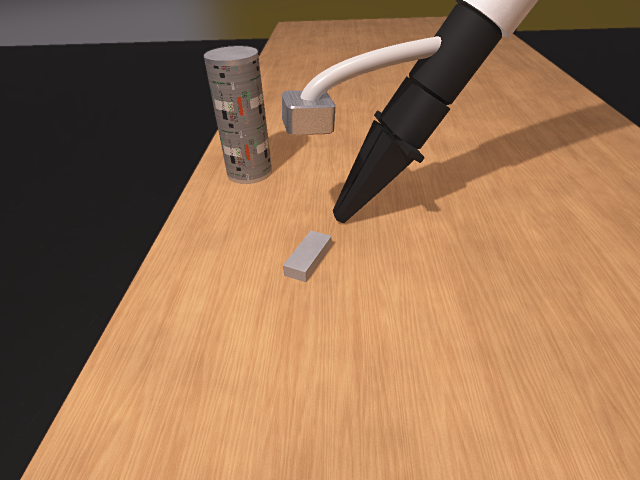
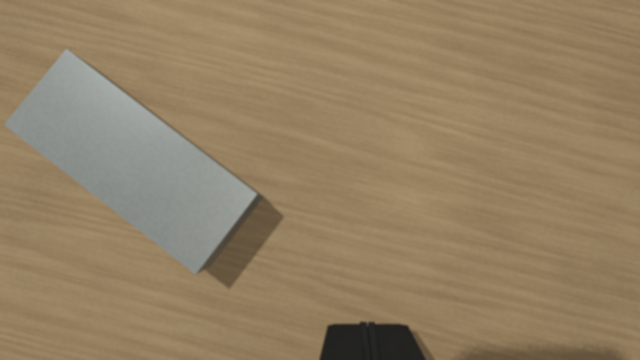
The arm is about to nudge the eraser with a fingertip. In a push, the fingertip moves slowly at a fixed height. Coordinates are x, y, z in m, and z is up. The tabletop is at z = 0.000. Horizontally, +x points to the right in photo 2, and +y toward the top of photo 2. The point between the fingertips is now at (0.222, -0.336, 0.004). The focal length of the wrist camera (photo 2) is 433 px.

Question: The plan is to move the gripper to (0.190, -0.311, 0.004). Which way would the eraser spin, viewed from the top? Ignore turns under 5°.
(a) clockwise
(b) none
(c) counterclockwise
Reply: b
